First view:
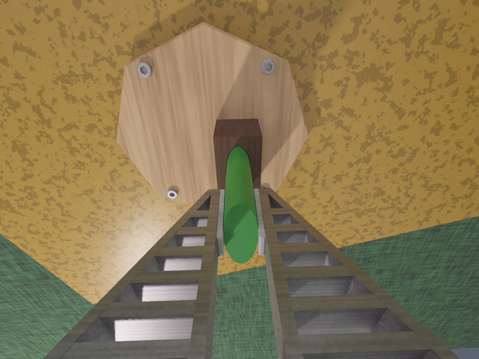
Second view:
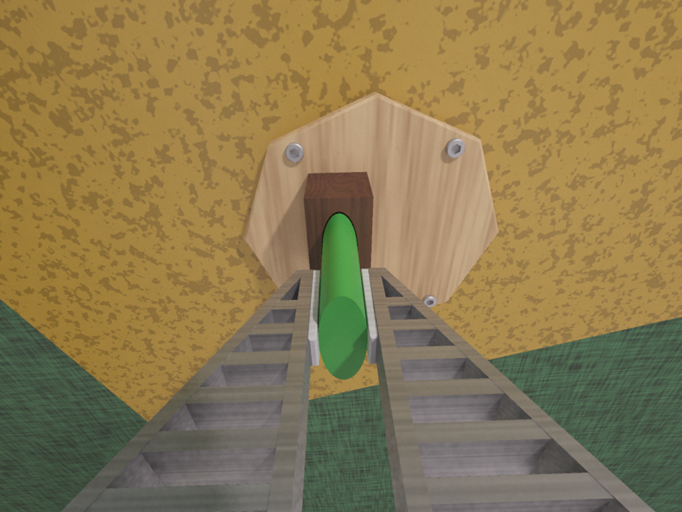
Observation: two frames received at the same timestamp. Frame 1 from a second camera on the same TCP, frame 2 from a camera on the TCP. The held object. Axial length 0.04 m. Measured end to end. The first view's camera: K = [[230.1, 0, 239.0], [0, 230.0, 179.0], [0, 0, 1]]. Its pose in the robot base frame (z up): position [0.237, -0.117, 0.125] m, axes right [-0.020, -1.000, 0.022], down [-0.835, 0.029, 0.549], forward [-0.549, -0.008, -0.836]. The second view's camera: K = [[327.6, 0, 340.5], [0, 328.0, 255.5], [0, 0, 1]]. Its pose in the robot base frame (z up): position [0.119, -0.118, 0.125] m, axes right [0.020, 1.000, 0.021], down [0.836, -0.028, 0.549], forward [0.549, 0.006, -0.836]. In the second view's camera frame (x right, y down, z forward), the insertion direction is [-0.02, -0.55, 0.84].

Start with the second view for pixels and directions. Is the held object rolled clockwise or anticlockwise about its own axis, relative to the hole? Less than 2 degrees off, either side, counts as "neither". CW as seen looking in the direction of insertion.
neither
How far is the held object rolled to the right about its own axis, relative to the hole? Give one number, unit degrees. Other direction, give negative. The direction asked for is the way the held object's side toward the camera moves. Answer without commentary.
0.0
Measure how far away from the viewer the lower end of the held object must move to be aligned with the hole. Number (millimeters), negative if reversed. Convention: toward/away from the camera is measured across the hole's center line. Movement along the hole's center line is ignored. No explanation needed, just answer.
-0.2
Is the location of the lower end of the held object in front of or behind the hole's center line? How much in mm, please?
behind, 0.2 mm
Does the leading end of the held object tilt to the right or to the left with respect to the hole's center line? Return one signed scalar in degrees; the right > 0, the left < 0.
0.0
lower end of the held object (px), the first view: (238, 173)
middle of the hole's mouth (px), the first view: (238, 174)
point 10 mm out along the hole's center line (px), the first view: (239, 185)
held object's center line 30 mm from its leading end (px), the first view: (240, 216)
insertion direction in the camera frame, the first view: [-0.02, -0.55, 0.84]
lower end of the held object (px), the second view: (339, 251)
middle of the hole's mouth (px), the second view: (339, 250)
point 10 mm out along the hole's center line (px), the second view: (340, 267)
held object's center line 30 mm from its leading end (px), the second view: (342, 313)
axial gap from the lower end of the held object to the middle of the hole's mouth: 0.2 mm
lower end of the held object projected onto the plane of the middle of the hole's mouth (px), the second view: (339, 251)
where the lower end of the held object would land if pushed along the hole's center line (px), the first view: (238, 173)
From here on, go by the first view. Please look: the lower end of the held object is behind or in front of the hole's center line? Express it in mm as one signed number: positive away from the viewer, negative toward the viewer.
-0.2
